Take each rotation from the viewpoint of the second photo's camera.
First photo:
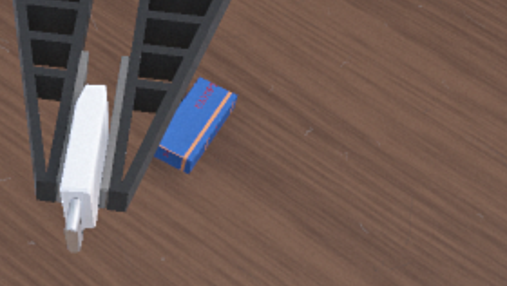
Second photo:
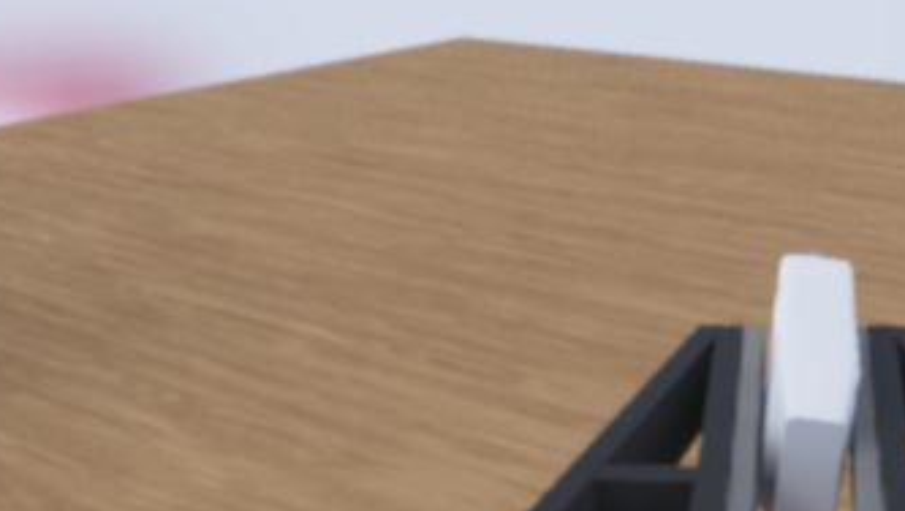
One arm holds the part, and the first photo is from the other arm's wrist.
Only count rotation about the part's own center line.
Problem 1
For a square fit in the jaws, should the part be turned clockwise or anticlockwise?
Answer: Anticlockwise
